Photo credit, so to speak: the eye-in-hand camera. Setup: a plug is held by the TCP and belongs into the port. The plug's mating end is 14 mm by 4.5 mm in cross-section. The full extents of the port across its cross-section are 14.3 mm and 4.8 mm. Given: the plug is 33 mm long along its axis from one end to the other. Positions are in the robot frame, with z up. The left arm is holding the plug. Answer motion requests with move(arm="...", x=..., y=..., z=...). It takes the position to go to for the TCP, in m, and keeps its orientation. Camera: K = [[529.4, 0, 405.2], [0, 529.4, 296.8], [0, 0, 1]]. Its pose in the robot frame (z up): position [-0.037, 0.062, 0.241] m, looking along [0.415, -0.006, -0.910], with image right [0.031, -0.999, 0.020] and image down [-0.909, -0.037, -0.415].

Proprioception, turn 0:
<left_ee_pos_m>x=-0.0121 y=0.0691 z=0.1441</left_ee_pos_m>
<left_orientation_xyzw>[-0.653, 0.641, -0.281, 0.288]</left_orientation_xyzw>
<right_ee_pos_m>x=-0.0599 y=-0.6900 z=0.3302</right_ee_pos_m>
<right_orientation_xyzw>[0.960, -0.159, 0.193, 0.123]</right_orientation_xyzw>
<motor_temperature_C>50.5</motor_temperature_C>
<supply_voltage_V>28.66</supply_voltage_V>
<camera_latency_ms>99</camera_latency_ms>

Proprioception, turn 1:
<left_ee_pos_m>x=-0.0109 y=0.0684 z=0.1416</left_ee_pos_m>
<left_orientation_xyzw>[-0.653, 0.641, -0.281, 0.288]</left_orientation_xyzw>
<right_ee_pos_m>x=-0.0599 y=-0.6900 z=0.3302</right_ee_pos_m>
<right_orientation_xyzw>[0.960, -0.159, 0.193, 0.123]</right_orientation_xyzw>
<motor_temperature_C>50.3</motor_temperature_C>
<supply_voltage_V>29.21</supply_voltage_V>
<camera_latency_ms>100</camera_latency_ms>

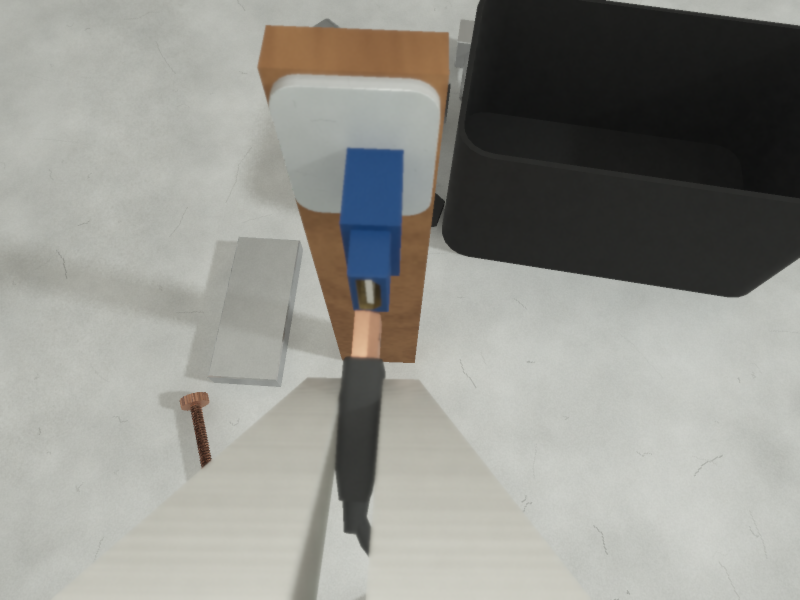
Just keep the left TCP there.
move(arm="left", x=-0.0109, y=0.0684, z=0.1416)

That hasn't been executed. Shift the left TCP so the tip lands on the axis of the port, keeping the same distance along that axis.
move(arm="left", x=-0.0109, y=0.0688, z=0.1406)
